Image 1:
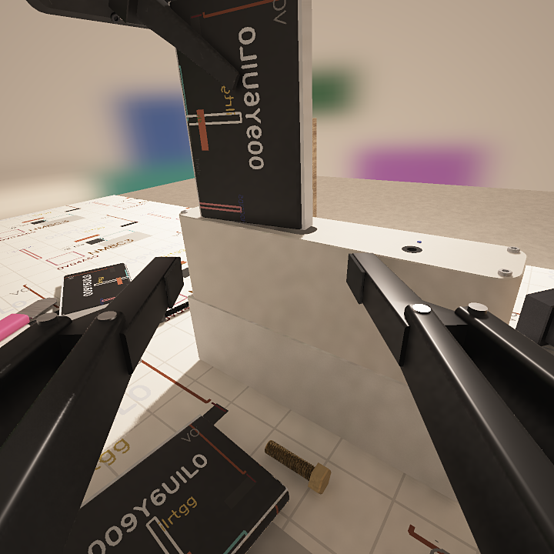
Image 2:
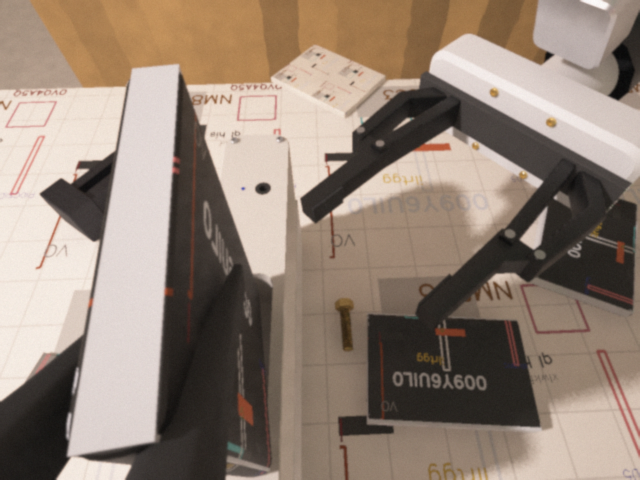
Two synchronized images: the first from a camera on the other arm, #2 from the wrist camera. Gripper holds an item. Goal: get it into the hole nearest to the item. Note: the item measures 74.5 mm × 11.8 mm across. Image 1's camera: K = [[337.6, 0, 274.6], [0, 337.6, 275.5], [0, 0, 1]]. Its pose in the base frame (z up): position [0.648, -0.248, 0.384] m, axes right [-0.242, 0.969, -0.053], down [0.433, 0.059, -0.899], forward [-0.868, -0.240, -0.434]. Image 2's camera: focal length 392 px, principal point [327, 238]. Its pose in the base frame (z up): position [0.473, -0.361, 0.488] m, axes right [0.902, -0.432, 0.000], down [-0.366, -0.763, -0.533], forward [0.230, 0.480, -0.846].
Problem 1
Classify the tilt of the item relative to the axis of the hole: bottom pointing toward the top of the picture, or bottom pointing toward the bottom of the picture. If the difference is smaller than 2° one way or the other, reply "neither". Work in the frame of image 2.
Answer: neither
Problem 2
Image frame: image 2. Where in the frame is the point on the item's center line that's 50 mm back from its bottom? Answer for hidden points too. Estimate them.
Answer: [221, 326]
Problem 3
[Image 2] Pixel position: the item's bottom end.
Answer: [250, 369]
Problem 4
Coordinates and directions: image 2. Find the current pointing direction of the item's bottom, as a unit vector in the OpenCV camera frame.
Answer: [0.00, 0.53, 0.85]
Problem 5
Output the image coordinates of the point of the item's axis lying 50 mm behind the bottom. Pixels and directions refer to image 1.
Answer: [244, 129]
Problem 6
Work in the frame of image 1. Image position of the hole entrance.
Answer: [257, 221]
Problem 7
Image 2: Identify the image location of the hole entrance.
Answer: [250, 358]
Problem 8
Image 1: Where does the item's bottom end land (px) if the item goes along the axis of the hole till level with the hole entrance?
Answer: [252, 220]
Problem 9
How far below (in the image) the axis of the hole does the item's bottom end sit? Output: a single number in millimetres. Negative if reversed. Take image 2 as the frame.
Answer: +4.3
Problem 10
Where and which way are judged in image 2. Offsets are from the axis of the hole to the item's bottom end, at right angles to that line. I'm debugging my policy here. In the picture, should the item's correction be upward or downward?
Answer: Upward
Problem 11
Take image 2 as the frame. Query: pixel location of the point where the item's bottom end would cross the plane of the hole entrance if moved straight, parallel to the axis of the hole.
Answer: [250, 369]
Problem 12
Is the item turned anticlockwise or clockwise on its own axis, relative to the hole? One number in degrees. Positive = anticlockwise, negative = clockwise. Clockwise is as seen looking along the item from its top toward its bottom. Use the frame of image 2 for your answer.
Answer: +7
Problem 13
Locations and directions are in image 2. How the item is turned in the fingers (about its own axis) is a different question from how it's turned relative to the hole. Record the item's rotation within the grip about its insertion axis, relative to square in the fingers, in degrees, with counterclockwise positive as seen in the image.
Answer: +9°
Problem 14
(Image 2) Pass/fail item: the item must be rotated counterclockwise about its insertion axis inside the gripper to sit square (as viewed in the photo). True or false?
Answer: False
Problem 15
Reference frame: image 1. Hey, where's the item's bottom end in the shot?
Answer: [252, 220]
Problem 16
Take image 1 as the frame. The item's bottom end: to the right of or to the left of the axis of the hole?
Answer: left
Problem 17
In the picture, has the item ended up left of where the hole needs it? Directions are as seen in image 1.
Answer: Yes
